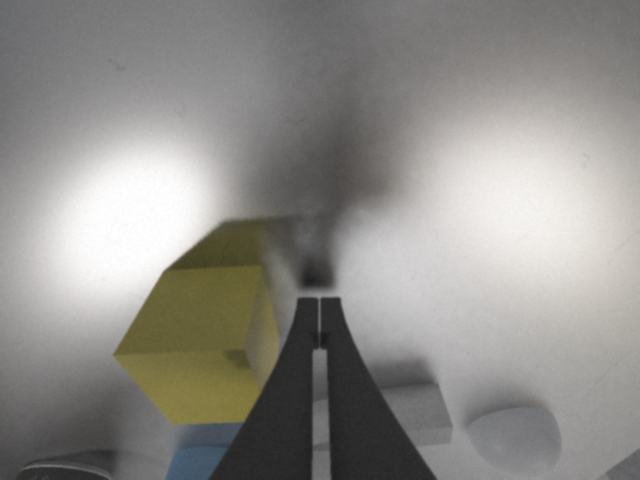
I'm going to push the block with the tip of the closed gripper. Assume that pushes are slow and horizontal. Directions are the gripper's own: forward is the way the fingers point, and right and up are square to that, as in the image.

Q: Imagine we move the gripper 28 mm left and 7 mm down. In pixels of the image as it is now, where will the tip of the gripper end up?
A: (253, 318)

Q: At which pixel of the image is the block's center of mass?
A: (216, 345)

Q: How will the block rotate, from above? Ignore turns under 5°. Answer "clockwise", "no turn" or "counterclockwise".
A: no turn
